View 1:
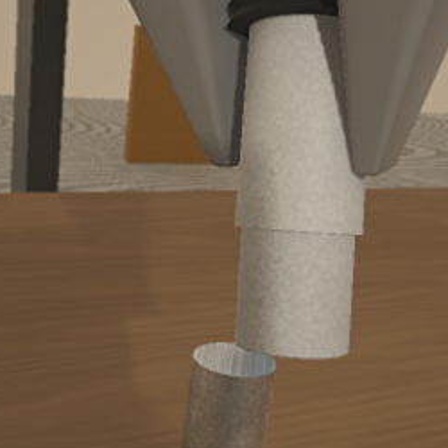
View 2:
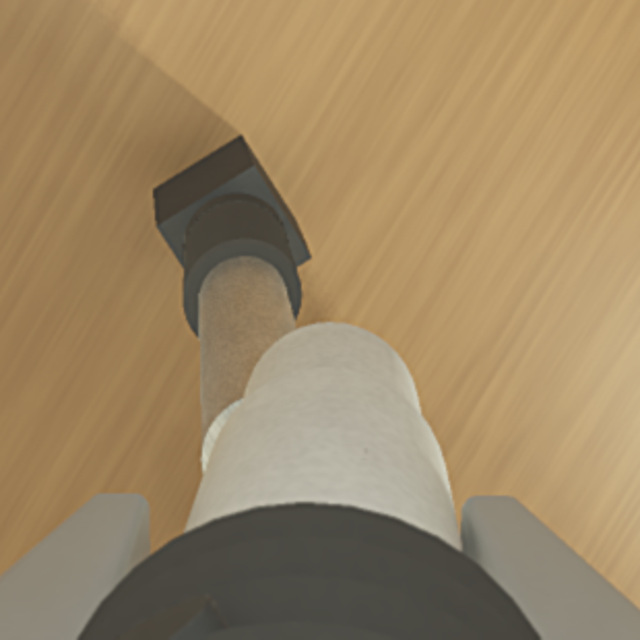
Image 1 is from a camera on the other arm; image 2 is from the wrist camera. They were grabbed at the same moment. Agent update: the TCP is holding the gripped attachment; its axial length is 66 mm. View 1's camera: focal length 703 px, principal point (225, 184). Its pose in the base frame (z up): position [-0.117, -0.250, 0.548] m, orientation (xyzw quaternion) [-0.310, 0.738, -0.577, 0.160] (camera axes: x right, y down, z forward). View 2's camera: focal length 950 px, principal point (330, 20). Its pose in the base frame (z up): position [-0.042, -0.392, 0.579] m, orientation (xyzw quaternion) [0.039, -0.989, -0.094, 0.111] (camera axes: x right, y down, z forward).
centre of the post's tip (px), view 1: (234, 358)
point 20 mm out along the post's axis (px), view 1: (252, 234)
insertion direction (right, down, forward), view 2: [-0.14, -0.07, 0.99]

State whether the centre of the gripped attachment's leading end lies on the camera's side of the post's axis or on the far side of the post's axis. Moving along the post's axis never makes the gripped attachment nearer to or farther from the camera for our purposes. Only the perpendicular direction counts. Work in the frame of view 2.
camera's side

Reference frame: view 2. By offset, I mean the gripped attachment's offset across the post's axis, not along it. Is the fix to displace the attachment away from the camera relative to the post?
Yes
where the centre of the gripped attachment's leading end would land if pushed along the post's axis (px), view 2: (327, 397)
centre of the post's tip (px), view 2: (265, 453)
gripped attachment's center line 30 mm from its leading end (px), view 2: (322, 564)
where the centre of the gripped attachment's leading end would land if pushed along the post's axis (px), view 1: (288, 363)
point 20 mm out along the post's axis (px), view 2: (283, 579)
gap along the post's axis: 2.6 mm
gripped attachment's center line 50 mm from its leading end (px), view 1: (310, 33)
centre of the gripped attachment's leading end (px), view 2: (331, 410)
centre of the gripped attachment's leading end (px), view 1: (291, 347)

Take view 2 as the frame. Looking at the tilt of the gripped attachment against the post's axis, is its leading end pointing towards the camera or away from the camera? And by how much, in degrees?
away, 9 deg

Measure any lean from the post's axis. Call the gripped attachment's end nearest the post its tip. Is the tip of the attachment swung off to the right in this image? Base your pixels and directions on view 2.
Yes.
